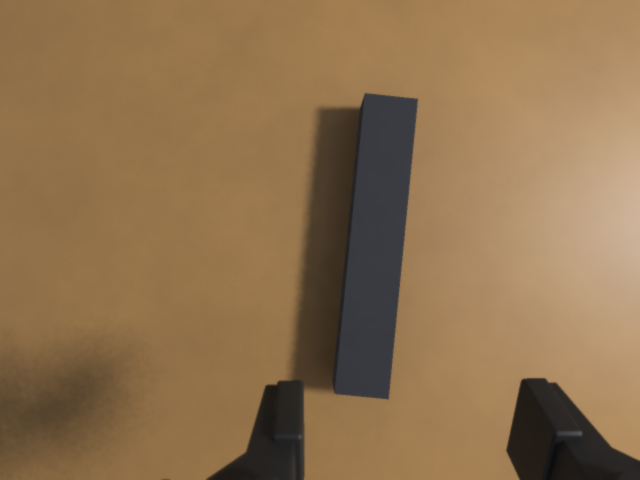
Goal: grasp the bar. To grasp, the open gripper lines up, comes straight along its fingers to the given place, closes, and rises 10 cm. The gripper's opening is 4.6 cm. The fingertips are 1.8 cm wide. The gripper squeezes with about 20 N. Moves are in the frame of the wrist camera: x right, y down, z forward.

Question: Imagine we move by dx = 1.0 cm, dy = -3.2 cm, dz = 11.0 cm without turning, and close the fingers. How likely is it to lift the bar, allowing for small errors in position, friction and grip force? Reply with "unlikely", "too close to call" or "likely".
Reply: too close to call

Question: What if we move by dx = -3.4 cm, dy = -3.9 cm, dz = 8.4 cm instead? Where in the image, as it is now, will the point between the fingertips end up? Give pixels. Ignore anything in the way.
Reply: [283, 238]

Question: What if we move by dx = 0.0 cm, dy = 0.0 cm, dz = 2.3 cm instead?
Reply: [392, 385]

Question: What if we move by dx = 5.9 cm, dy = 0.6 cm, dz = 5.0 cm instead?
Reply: [561, 377]

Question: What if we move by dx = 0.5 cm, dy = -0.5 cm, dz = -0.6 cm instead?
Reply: [439, 404]
